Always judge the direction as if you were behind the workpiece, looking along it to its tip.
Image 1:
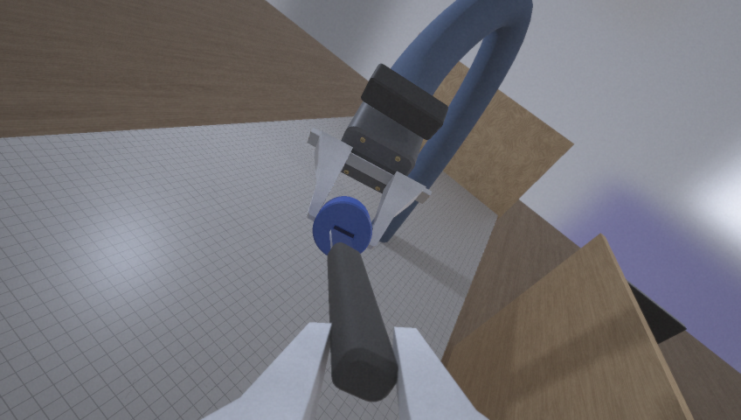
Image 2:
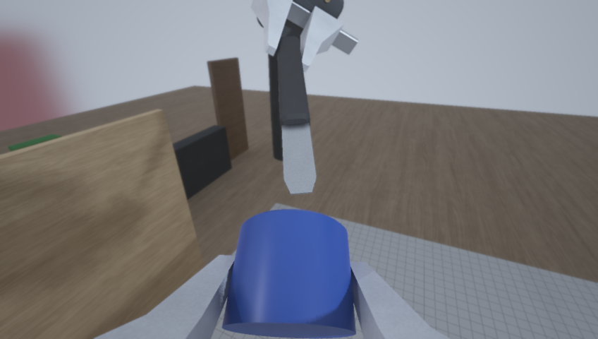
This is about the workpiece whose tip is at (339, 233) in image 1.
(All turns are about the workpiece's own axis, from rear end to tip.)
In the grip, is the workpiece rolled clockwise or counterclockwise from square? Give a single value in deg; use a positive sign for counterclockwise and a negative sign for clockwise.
-29
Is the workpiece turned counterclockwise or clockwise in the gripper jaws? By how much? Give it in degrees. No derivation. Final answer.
clockwise, 29 degrees
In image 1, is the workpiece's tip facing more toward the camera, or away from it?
away
